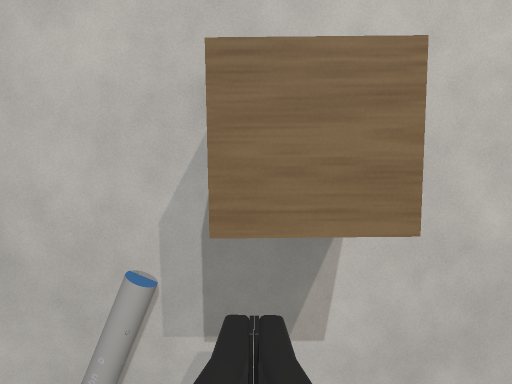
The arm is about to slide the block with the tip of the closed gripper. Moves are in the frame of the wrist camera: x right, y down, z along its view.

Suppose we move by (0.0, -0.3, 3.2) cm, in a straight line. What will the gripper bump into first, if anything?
Nothing

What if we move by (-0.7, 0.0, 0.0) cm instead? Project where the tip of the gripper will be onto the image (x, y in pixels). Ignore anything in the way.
(235, 339)

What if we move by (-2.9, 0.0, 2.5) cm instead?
(190, 316)

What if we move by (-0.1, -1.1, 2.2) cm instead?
(251, 293)

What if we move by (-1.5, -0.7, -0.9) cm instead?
(213, 330)

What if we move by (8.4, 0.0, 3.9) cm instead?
(420, 305)

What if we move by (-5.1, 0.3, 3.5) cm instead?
(151, 314)
